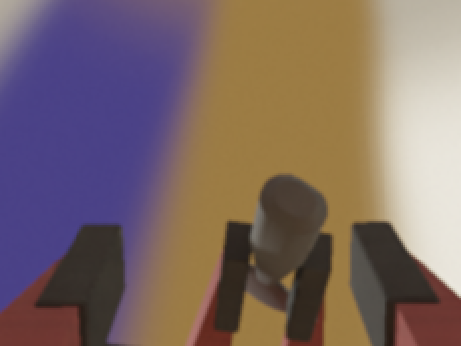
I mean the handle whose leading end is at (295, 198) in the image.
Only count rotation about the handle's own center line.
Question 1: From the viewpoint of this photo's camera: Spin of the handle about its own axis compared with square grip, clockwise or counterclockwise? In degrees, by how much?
27 deg clockwise
